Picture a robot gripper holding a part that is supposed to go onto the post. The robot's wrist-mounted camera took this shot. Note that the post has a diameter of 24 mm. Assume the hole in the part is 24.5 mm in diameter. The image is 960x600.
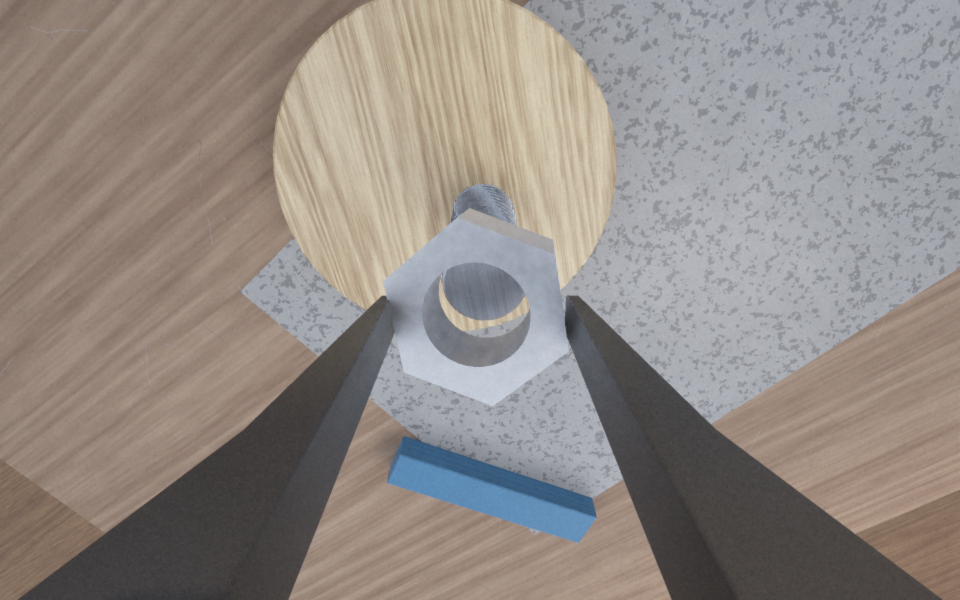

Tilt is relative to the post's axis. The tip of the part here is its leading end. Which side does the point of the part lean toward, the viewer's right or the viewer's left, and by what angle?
The viewer's right, 6.2°
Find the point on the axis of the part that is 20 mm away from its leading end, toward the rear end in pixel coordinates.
(475, 315)
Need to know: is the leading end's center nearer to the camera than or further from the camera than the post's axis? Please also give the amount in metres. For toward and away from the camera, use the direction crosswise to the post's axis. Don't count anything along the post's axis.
Nearer, 0.0002 m
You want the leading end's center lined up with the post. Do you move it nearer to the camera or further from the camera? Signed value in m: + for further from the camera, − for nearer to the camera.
0.0002
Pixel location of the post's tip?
(484, 284)
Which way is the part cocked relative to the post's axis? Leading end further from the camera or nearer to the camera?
Further
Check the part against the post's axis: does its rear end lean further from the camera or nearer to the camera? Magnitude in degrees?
Nearer, 10.2°
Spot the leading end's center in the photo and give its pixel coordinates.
(485, 293)
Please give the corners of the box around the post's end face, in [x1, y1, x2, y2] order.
[444, 246, 524, 319]
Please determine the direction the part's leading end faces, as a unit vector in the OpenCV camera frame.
[0.11, -0.26, 0.96]
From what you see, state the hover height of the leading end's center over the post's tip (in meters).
0.0062 m
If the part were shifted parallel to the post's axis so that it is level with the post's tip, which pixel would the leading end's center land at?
(484, 283)
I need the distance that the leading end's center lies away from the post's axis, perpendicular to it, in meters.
0.0002 m
